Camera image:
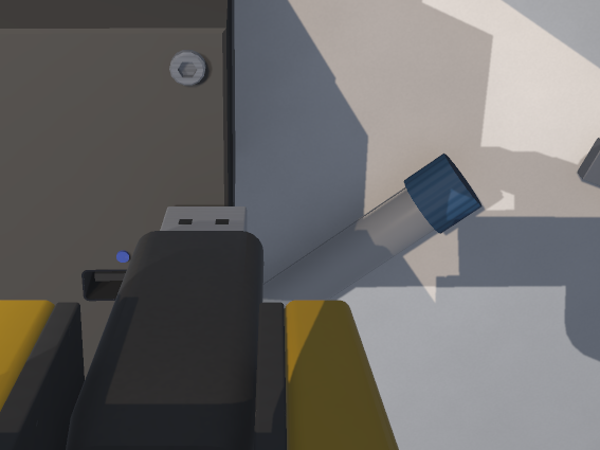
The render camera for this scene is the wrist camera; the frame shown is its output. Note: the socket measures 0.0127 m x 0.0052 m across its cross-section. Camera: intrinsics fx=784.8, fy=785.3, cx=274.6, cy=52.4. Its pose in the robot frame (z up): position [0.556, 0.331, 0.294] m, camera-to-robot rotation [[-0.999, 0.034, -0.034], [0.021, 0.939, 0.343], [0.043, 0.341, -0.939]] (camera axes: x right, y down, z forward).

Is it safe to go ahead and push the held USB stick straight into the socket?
No. Tilt the held USB stick's back end 4° right and 7° to the far side, pivoting on its tip. Shift the held USB stick 11.1 mm left and 14.6 mm to the far side. Then guide it straight in.
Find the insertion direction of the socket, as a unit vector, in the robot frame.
[0.00, 0.00, -1.00]
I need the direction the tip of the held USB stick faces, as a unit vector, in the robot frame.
[-0.04, 0.13, -0.99]
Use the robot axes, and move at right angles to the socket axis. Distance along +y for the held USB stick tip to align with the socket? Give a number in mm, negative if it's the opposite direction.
12.2
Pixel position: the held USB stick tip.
(207, 219)
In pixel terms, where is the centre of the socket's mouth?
(125, 284)
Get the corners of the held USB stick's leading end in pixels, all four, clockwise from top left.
(167, 205), (246, 205), (247, 233), (168, 233)
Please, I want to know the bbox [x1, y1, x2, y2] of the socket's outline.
[83, 270, 166, 299]
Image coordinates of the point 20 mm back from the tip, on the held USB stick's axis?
(194, 286)
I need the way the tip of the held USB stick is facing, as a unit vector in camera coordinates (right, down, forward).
[0.00, -0.21, 0.98]
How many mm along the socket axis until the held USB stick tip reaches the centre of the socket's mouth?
1.5 mm
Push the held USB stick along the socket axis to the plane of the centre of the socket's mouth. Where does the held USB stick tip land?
(207, 214)
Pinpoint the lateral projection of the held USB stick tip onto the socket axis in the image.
(123, 290)
